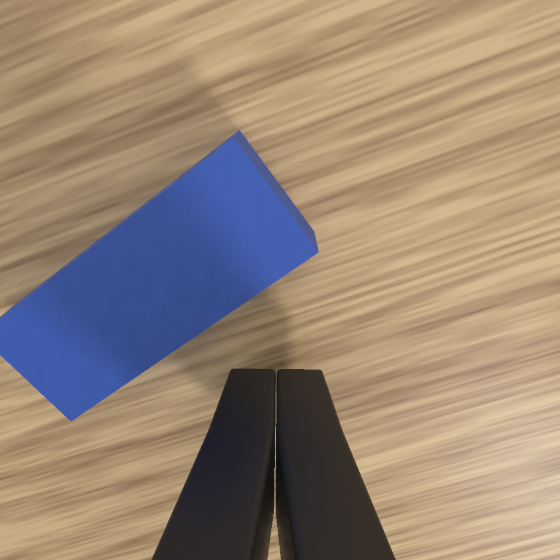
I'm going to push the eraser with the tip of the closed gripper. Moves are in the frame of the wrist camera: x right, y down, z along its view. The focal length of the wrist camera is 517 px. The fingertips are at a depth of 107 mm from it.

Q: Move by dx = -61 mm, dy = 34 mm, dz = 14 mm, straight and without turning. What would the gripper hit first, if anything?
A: Nothing

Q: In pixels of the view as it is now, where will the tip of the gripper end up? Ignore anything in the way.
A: (13, 542)

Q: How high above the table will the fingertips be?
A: 8 mm
